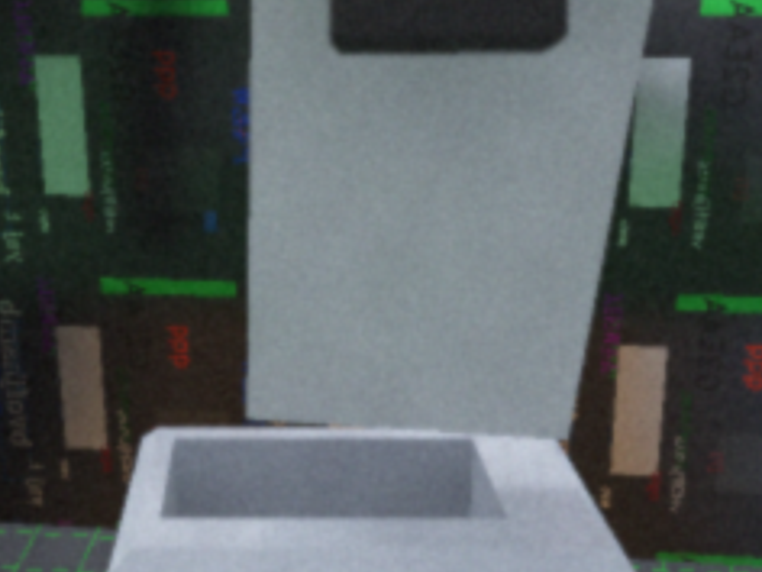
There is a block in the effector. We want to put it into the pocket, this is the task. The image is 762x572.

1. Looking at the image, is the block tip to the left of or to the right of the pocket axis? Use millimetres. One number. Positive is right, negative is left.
6.9

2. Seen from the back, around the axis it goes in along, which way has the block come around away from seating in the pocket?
Clockwise

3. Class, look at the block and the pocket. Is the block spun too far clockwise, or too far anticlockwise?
clockwise

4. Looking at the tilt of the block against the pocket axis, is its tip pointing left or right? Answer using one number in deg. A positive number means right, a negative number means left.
-3

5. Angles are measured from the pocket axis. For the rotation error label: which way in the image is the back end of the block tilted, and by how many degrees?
Right, 3°

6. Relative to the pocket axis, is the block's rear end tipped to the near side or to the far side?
Near side

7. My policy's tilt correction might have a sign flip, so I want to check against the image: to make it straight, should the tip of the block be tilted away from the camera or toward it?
The tip should be tilted toward the camera.

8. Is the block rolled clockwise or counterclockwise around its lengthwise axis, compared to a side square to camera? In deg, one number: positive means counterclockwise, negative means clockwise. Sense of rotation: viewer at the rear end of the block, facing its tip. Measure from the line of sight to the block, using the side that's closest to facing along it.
4

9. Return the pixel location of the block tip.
(404,377)

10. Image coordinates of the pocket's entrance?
(328,475)

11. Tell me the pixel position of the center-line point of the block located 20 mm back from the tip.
(421,193)

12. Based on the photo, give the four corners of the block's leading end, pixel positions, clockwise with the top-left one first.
(271,322), (537,338), (553,439), (258,420)

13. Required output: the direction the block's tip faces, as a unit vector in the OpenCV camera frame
[-0.02, 0.85, 0.53]

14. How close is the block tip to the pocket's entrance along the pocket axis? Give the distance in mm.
9.8 mm

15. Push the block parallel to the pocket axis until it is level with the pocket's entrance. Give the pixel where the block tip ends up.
(401,477)

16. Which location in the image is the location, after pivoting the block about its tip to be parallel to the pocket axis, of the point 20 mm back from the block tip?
(408,163)
